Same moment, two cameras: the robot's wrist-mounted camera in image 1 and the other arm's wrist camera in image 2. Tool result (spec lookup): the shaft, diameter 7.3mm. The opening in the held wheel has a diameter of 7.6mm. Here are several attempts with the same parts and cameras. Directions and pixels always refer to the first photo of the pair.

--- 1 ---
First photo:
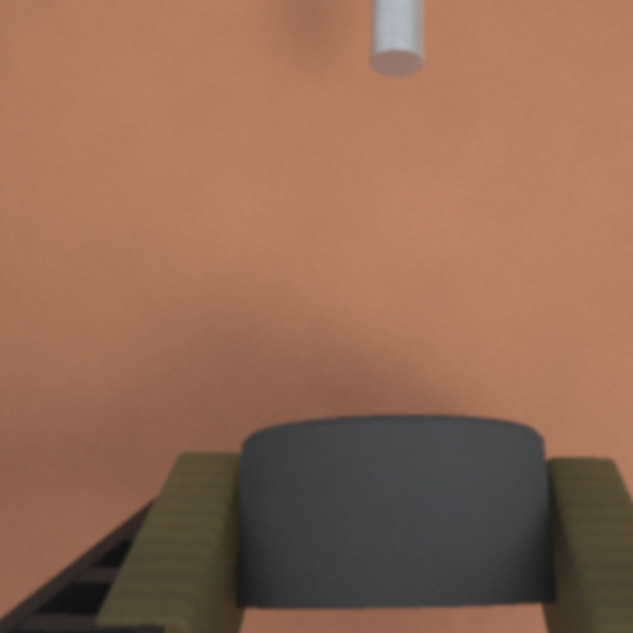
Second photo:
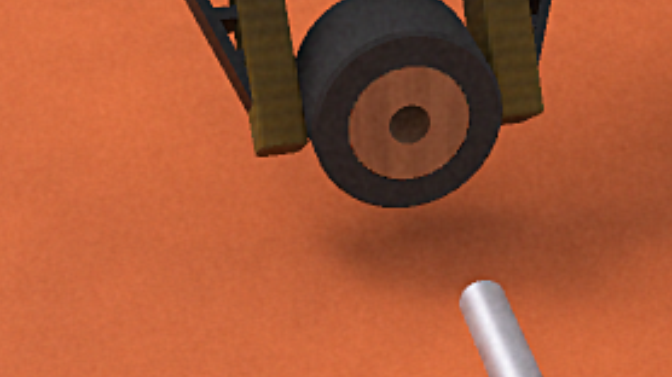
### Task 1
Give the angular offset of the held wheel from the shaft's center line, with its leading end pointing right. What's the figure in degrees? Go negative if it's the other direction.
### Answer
-2

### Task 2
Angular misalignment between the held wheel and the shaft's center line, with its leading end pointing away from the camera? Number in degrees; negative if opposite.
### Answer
0

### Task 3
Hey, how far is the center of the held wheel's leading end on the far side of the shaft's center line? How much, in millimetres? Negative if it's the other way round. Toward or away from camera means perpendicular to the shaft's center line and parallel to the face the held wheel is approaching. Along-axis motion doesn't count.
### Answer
-2.5

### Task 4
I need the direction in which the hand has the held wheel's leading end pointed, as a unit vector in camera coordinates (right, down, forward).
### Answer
[-0.02, -0.95, 0.32]

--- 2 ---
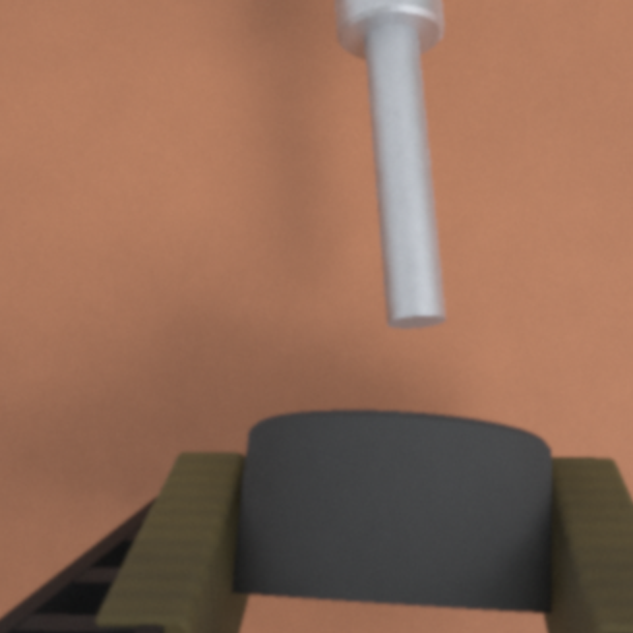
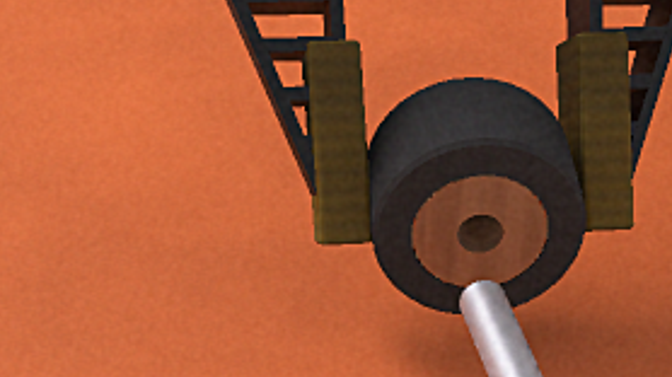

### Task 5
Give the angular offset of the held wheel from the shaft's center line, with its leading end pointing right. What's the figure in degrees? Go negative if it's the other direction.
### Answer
8

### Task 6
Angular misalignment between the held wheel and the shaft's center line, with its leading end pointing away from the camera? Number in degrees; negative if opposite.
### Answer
4

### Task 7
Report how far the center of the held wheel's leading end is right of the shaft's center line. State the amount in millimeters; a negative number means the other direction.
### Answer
-3.2

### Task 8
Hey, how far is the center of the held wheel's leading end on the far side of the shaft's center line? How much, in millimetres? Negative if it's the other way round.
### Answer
-2.8

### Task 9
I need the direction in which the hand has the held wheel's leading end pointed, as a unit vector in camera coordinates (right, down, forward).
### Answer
[0.06, -0.94, 0.33]

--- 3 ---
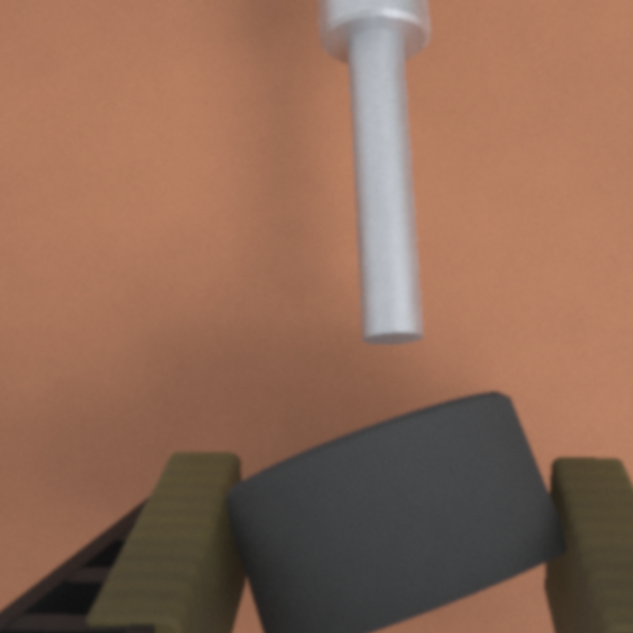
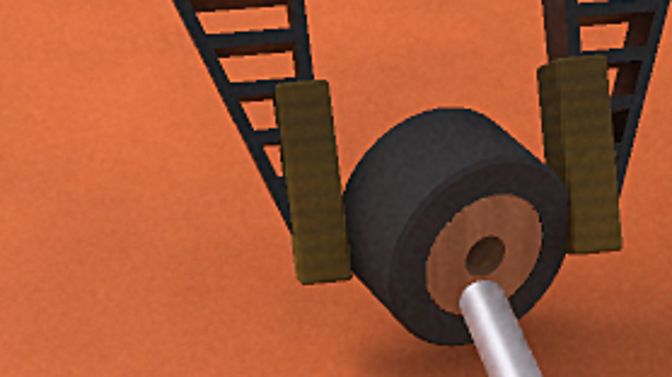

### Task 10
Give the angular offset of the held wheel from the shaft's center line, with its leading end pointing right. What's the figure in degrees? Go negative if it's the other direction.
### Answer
-17

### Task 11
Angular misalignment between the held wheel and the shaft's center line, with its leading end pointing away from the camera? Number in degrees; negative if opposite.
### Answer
1

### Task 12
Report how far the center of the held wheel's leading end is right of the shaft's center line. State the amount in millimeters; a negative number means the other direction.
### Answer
-3.7

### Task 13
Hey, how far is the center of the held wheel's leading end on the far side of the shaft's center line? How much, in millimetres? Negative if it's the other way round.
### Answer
0.7

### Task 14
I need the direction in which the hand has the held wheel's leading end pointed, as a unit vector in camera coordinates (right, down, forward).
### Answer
[-0.34, -0.90, 0.27]

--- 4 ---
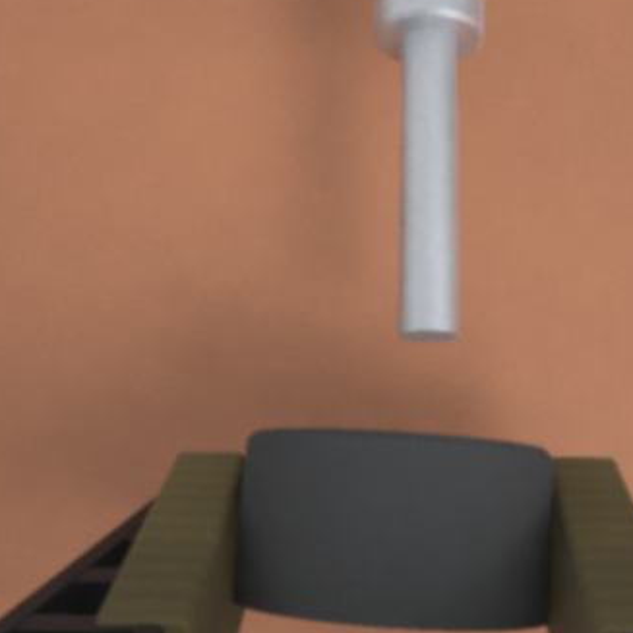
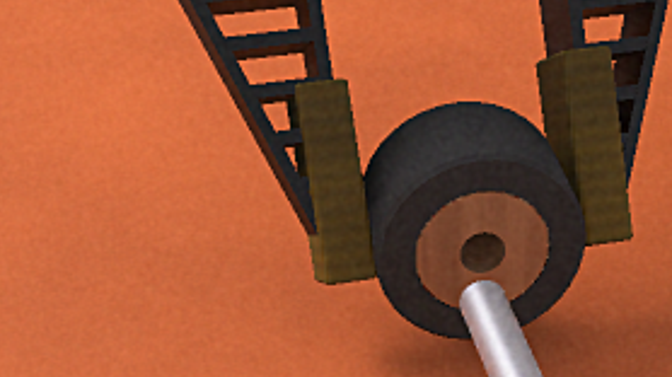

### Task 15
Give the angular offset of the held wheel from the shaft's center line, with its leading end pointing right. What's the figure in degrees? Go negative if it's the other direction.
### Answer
3

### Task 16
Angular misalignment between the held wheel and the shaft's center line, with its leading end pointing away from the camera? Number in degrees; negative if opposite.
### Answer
-2

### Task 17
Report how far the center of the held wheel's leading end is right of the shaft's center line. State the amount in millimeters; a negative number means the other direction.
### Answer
-3.4

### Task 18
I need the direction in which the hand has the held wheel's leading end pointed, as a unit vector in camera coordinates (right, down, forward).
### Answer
[0.06, -0.97, 0.25]

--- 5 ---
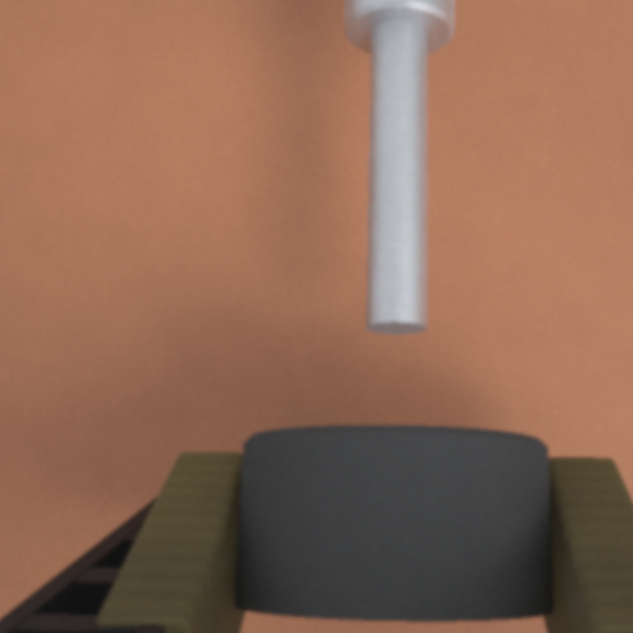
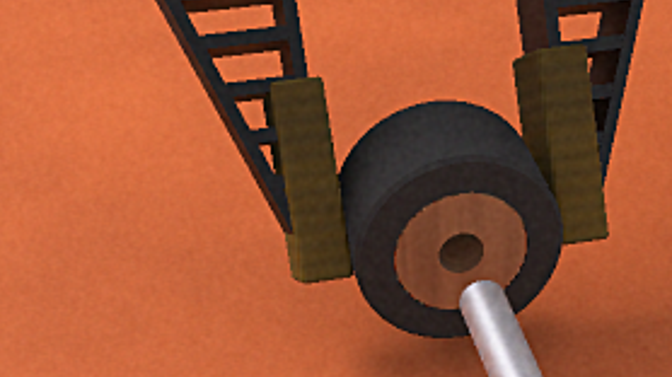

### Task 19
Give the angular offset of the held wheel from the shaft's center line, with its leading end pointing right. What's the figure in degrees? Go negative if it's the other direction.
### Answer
0

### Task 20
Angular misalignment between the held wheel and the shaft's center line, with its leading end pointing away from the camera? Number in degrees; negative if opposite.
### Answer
0

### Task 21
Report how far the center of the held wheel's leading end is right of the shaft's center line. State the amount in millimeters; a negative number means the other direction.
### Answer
0.0

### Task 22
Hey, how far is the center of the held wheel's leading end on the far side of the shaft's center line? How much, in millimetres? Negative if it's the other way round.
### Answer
0.0

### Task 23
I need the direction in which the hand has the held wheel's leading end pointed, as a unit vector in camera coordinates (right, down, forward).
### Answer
[0.02, -0.96, 0.27]

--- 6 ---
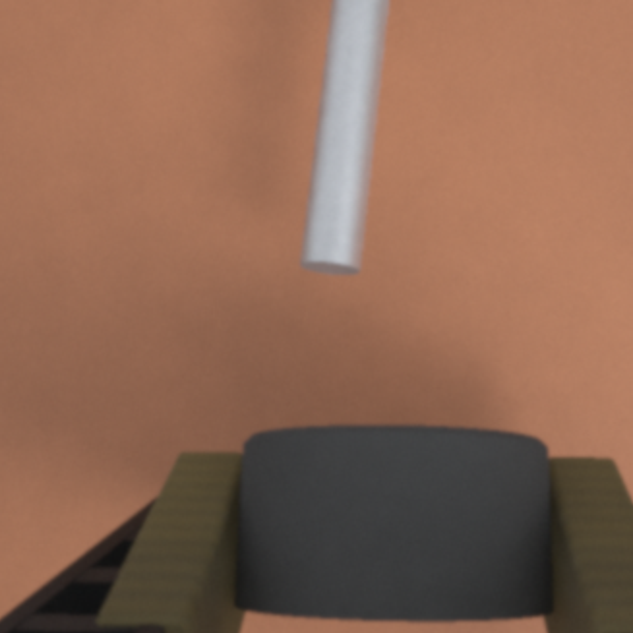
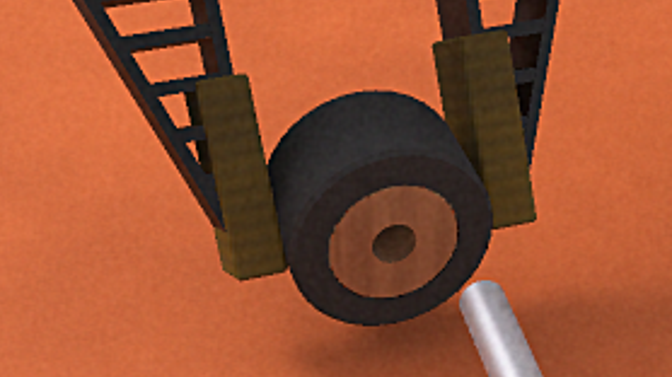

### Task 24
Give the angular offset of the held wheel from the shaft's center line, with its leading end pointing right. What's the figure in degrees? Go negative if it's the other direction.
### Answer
-5

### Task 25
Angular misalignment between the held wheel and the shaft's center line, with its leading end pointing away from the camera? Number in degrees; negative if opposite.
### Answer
4

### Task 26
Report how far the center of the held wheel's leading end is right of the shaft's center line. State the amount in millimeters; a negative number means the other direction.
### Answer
9.8

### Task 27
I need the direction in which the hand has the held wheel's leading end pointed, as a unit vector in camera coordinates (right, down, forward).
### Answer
[0.02, -0.96, 0.27]
